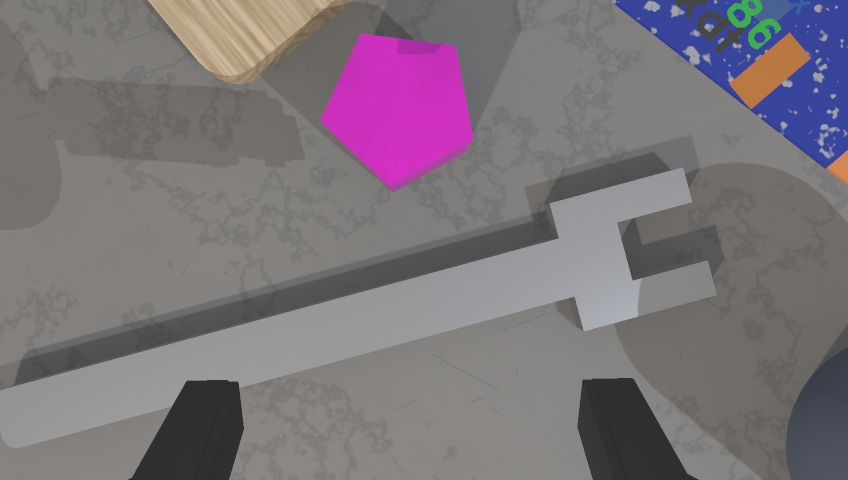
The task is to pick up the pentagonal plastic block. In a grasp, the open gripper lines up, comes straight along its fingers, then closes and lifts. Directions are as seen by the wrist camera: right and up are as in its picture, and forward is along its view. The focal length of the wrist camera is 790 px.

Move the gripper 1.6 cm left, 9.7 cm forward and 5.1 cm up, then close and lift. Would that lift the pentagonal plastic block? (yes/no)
no

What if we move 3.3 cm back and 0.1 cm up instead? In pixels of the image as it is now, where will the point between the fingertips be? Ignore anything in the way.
(406, 443)
